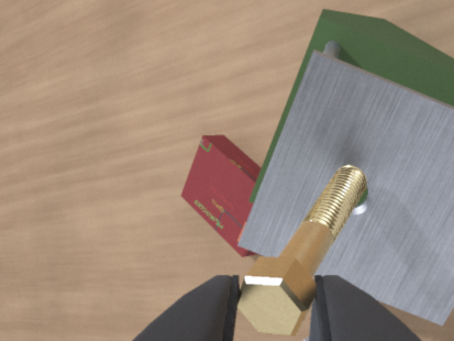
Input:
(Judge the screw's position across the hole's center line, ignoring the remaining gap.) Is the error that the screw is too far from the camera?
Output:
No
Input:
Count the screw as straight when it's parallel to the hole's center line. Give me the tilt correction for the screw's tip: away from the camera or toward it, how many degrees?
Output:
Away from the camera, 7.2°
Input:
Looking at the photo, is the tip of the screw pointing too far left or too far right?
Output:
It's pointing too far right.
